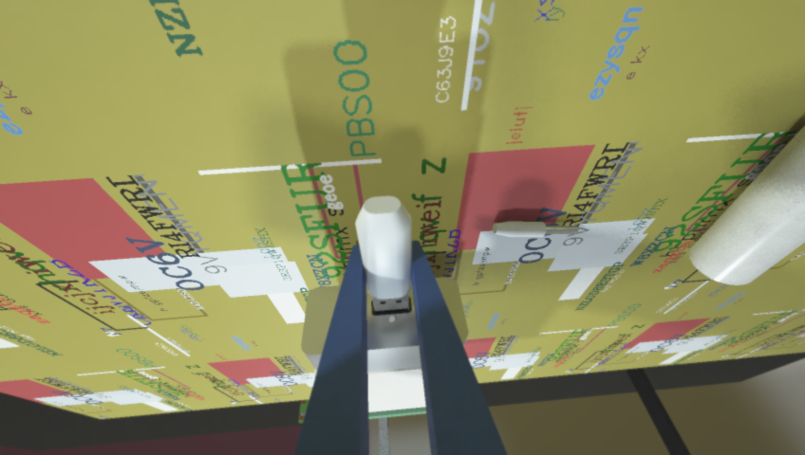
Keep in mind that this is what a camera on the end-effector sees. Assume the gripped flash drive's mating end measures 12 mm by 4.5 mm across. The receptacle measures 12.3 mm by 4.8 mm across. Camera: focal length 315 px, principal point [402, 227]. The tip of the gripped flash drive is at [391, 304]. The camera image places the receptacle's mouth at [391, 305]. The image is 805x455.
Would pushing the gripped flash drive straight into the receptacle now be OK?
Yes. It's lined up and straight, so guide it straight in.
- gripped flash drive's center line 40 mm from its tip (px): [384, 230]
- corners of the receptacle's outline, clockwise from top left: [374, 300], [407, 298], [409, 310], [374, 313]
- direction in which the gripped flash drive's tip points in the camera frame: [0.02, 0.66, 0.75]
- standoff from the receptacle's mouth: 1 mm
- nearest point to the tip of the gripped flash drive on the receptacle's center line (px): [391, 304]
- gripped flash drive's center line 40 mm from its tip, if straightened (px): [384, 230]
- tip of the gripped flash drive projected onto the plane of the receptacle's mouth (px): [391, 305]
